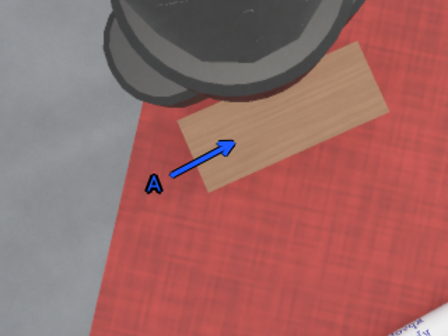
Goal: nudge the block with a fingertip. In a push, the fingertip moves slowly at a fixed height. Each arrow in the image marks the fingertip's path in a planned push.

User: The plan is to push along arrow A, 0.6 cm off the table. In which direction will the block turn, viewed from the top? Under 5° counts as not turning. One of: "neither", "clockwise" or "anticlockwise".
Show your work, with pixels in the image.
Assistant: The push goes from (172, 175) to (232, 143).
In the image, it goes mostly right.
The center of mass is at (282, 116).
The push's line passes through the center of mass.
Pushing right, through the center of mass, slides it with almost no turn.
Answer: neither
